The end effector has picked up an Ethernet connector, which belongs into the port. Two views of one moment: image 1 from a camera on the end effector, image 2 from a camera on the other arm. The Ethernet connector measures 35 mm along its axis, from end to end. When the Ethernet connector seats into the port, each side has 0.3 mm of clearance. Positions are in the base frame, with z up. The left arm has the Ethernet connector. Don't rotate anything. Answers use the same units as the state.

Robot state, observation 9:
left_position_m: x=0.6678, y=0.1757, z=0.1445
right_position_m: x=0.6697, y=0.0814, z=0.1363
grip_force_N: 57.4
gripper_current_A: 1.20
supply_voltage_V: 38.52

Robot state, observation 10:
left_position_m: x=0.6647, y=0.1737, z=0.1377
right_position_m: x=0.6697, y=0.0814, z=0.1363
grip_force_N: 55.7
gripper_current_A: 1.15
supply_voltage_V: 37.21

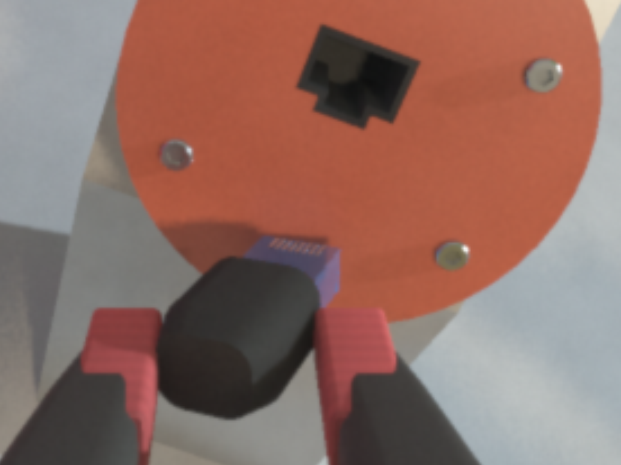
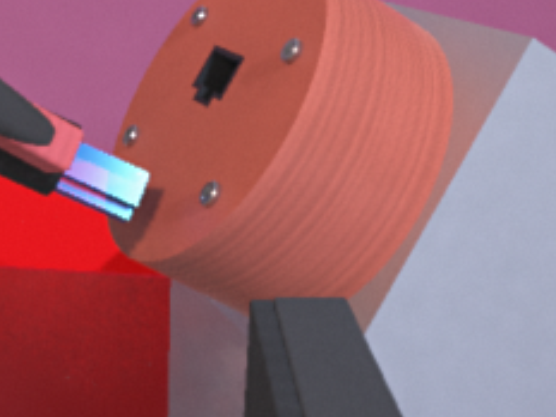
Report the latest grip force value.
55.7 N
